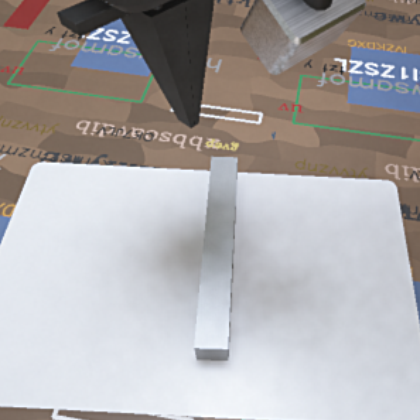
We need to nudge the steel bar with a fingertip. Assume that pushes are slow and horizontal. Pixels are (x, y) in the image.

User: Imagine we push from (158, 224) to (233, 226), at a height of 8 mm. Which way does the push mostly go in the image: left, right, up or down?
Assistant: right

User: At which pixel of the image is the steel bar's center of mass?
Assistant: (219, 248)

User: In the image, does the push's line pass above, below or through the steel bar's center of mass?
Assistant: Above it

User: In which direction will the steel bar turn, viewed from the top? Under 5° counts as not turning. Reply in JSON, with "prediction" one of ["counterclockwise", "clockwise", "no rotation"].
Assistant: {"prediction": "clockwise"}
